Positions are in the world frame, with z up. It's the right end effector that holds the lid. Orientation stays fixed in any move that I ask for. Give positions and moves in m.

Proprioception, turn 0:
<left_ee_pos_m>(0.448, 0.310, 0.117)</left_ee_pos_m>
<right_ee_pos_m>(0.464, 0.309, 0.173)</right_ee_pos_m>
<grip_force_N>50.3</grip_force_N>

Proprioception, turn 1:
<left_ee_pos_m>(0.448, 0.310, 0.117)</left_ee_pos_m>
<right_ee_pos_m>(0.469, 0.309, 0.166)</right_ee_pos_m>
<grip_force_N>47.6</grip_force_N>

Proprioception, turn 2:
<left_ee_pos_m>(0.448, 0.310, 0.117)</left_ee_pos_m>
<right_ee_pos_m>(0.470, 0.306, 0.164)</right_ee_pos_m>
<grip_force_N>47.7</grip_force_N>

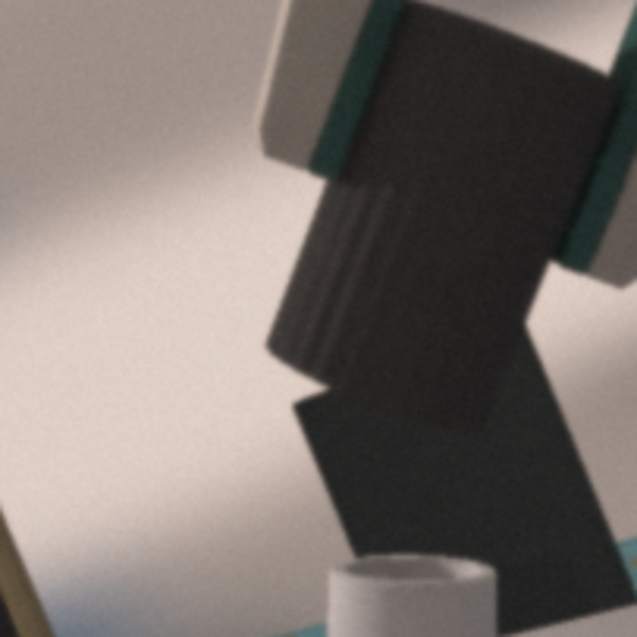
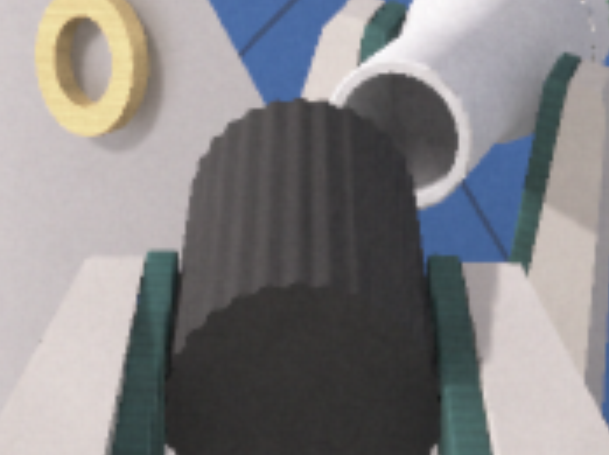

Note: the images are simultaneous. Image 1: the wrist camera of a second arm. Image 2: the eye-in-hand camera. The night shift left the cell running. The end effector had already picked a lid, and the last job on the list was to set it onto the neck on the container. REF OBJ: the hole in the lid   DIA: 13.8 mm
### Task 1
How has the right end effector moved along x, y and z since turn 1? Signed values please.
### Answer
(0.001, -0.003, -0.002)
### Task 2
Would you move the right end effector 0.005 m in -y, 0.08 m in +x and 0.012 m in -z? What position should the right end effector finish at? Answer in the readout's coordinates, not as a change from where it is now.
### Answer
(0.550, 0.301, 0.152)
